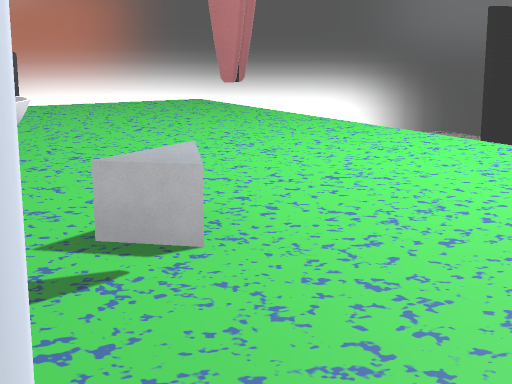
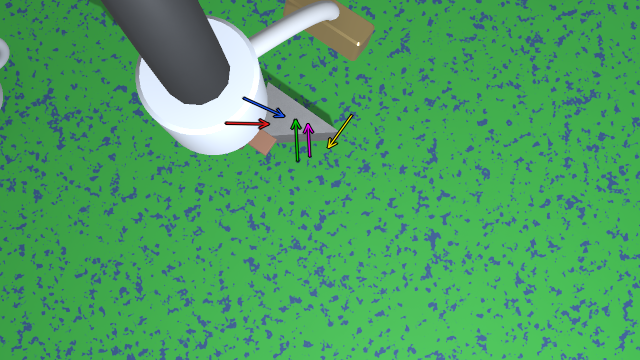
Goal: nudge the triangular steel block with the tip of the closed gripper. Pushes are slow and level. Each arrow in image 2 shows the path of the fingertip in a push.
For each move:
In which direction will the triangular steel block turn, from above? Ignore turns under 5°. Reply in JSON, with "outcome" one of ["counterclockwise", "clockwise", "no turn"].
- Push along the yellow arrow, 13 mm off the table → {"outcome": "clockwise"}
